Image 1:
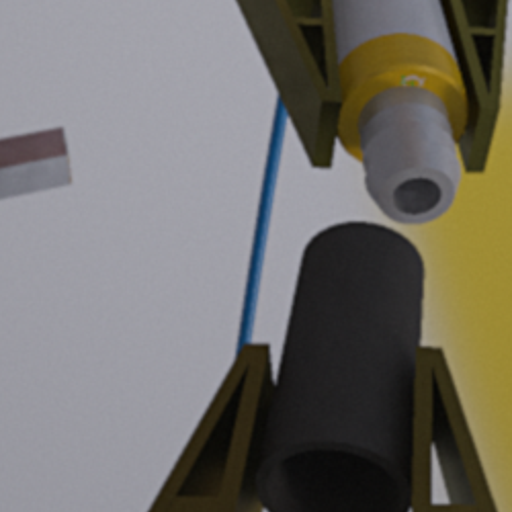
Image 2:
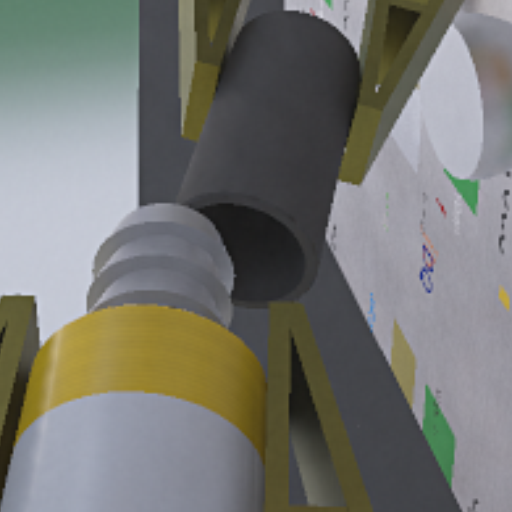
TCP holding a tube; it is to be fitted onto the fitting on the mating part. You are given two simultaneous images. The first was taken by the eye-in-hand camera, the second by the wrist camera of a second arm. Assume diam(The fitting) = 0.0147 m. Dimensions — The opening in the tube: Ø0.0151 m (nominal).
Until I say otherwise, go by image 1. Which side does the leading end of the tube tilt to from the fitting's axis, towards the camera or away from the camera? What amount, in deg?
4 degrees away

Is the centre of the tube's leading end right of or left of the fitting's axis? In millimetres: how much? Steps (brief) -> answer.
Leading end at (362, 266), fitting at (416, 196)
Gap along the axis ≈ 6.2 mm
Pushed straight on, it lands at (359, 234)
Its miss has a component of 62.4 px left
Scale that way ≈ 6.75 px/mm
Offset = 62.4 / 6.75 = 9.2 mm
=> 9.2 mm left

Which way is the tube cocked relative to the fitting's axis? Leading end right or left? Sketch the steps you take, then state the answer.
Leading end at (362, 266)
30 mm back along its center line: (337, 464)
If it were straight, that would be at (385, 470)
The difference has a component of 46.5 px left
At about 8.68 px/mm, that's 46.5 / 8.68 = 5.4 mm
Its tail end leans asin(5.4 / 30) = 10° that way, so its leading end points right
=> Right

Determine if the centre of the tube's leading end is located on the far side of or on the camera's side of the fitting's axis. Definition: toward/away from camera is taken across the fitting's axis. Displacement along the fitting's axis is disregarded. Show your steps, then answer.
Image 1: leading end at (362, 266), fitting at (416, 196)
Image 2: leading end at (240, 253), fitting at (167, 243)
Let g be the gap along the axis, d the offset away from image 1's camera, and s the offset to the right in image 1
s ≈ -9.2 mm
In image 1 it looks 8.1 mm out along the axis: 0.71 g + 0.7 d + 0.03 s = 8.1
In image 2 it looks -0.2 mm out along the axis: 0.73 g - 0.67 d + 0.09 s = -0.2
Solving: g = 6.1 mm, d = 5.7 mm
=> Far side
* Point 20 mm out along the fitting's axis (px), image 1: (438, 309)
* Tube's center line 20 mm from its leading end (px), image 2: (276, 130)
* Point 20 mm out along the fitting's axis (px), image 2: (182, 113)
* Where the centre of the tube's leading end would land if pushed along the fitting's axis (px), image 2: (238, 299)
